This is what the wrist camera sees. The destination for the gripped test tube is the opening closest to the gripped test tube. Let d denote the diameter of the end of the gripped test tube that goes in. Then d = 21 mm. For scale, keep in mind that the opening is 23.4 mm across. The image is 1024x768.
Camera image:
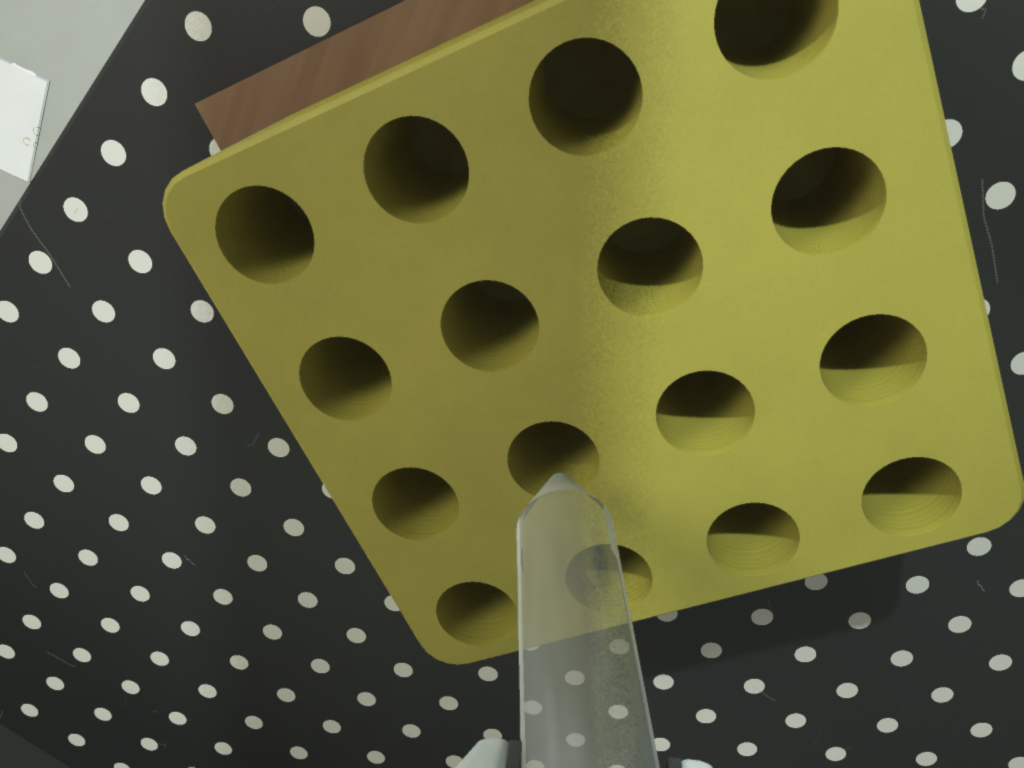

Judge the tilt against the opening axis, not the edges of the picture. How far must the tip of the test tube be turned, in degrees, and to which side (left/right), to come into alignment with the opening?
6 degrees, right
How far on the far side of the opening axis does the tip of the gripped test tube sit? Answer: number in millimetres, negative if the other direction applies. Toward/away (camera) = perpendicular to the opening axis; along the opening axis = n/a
-2.9
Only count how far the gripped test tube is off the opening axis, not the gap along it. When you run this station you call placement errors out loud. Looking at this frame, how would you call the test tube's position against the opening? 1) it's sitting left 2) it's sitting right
2
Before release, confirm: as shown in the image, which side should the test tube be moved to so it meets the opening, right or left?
Left
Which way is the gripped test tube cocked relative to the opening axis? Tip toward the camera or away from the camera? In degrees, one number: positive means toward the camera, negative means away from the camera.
-1
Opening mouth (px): (553, 461)
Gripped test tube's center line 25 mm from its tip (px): (566, 547)
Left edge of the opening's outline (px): (507, 456)
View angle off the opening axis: 32°
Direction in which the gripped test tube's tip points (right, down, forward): [-0.01, -0.45, 0.89]
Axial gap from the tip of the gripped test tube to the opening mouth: 13.4 mm
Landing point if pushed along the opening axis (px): (562, 452)
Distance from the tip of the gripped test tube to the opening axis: 3.6 mm
